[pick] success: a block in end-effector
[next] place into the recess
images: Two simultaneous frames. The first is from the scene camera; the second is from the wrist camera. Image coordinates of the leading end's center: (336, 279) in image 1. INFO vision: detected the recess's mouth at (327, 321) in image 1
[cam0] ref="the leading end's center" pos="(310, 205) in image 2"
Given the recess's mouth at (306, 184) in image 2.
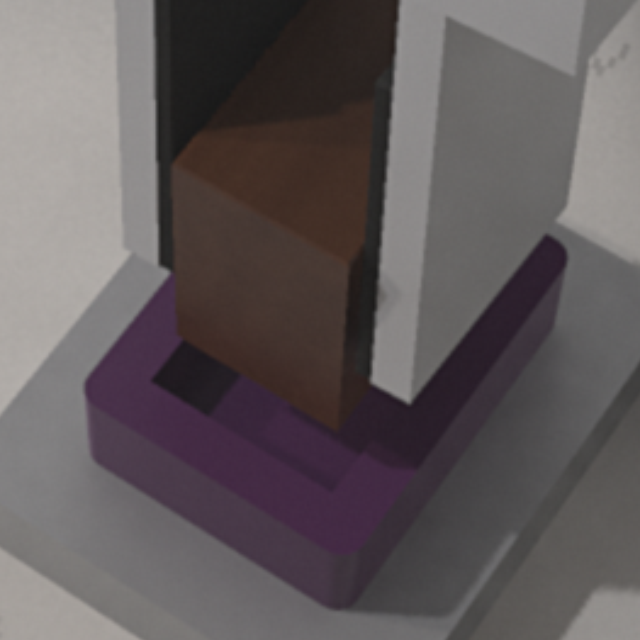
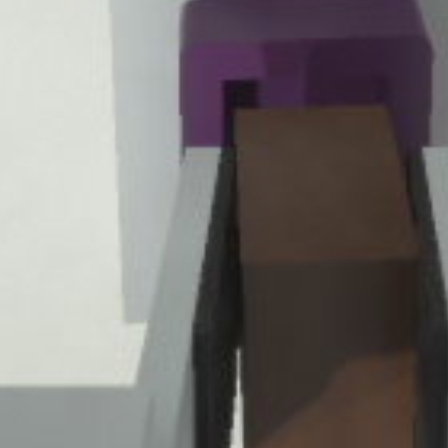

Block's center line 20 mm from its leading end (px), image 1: (345, 139)
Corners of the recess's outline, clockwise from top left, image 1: (323, 161), (502, 262), (332, 493), (149, 381)
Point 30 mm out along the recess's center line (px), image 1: (341, 112)
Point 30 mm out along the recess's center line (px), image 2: (330, 381)
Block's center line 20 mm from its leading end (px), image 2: (325, 336)
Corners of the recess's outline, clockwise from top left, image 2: (221, 80), (390, 74), (385, 282), (225, 289)
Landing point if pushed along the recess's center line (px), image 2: (306, 176)
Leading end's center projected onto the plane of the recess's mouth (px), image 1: (334, 312)
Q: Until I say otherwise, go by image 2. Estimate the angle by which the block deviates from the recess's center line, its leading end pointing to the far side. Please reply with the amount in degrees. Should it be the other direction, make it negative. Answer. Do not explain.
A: 0
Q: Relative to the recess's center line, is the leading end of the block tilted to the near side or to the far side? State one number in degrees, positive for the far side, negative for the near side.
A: 0
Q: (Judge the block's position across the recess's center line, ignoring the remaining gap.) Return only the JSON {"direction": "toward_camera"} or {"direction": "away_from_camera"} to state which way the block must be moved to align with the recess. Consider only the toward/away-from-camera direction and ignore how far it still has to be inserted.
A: {"direction": "away_from_camera"}
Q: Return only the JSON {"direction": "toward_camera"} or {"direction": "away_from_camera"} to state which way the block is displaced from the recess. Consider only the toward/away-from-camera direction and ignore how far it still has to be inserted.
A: {"direction": "toward_camera"}
